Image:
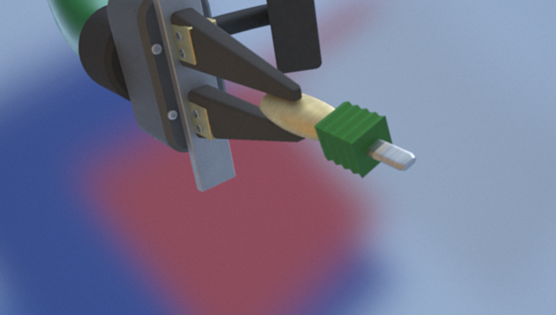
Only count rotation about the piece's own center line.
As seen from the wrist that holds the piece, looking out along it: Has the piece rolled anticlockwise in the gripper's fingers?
No

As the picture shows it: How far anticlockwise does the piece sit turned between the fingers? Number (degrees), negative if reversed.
15.4
